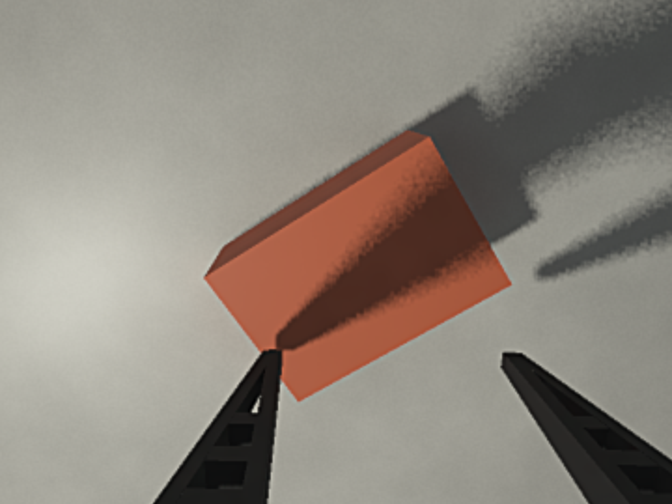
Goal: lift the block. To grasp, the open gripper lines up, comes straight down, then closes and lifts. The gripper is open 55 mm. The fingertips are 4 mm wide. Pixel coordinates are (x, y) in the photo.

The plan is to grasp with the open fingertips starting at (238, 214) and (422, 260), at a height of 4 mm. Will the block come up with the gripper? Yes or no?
No
